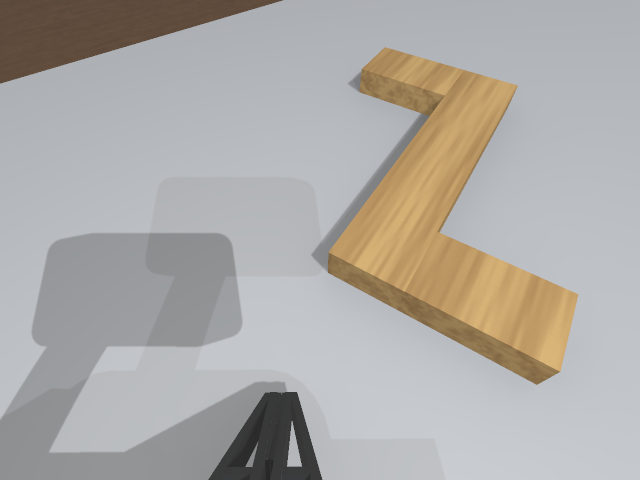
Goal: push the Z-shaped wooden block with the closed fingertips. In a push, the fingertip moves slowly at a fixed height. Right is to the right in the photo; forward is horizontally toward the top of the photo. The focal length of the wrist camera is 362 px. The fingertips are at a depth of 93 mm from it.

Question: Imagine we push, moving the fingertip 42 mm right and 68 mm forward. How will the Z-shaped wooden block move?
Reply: It slides along with almost no turn.

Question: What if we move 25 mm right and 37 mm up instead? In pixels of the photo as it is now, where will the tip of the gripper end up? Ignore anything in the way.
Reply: [405, 353]
